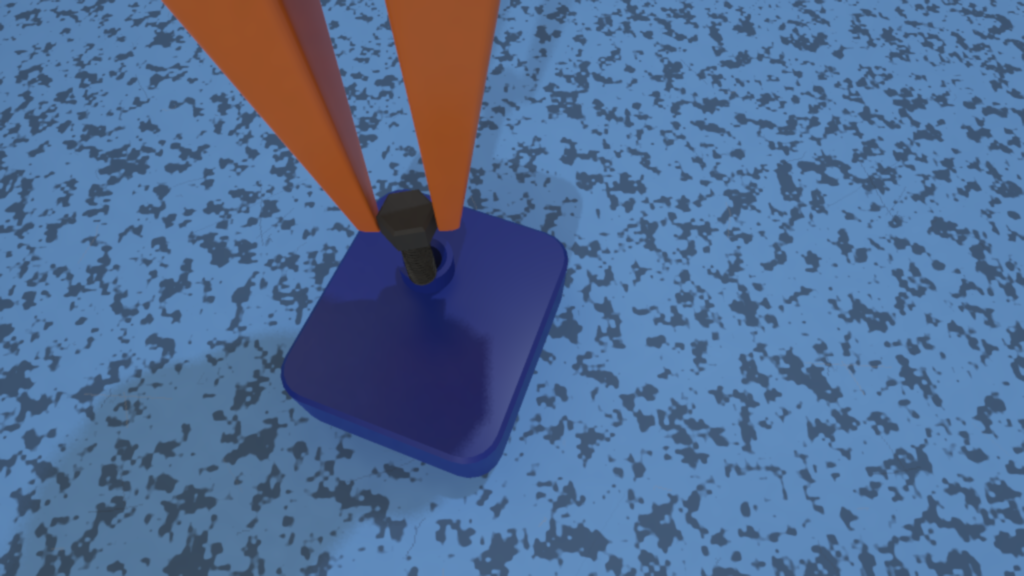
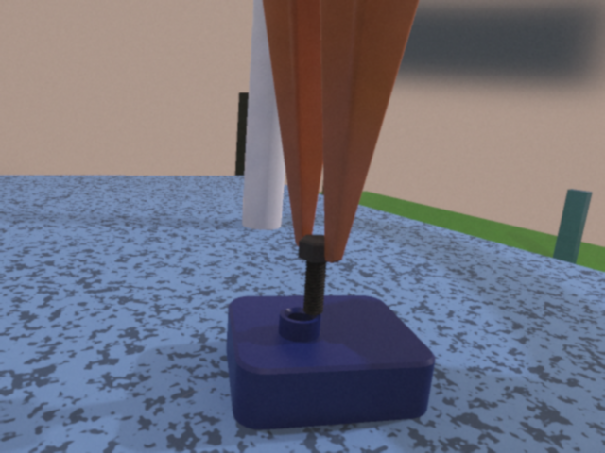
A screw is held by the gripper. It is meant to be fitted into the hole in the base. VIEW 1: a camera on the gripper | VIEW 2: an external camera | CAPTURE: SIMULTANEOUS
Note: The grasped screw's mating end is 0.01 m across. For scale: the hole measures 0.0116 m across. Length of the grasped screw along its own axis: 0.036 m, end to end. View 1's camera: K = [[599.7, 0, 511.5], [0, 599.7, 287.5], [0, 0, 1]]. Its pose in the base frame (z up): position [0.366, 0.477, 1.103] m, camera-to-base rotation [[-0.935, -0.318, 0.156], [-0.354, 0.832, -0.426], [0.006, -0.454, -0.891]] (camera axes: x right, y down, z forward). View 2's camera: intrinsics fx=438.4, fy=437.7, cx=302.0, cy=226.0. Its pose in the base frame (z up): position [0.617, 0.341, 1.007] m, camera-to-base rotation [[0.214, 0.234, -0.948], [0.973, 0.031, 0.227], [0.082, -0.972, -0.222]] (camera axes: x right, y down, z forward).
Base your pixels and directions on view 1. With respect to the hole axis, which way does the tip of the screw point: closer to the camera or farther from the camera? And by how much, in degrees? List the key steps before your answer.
If it were straight, the screw would be seen about 29° from end-on
It's seen about 32° from end-on
Its top leans 32 - 29 = 3° farther from the camera, so its tip points closer to the camera
So: Closer, 3 degrees

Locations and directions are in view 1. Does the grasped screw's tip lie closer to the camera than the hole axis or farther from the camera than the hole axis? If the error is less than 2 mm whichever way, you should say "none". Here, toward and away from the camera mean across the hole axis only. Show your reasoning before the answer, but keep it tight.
View 1: tip at (422, 273), hole at (424, 256)
View 2: tip at (313, 311), hole at (300, 314)
Let g be the gap along the axis, d the offset away from view 1's camera, and s the offset to the right in view 1
s ≈ -2.2 mm
In view 1 it looks -5.6 mm out along the axis: 0.51 g + 0.86 d + 0.01 s = -5.6
In view 2 it looks 1.9 mm out along the axis: 0.91 g - 0.32 d + 0.26 s = 1.9
Solving: g = 0.4 mm, d = -6.7 mm
So: Closer
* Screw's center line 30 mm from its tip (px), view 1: (409, 223)
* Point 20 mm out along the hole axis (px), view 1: (417, 225)
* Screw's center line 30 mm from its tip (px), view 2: (317, 251)
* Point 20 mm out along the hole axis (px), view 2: (303, 273)
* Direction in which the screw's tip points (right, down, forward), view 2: [-0.06, 0.97, 0.25]
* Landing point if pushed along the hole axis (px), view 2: (312, 311)
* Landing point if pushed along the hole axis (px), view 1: (422, 274)
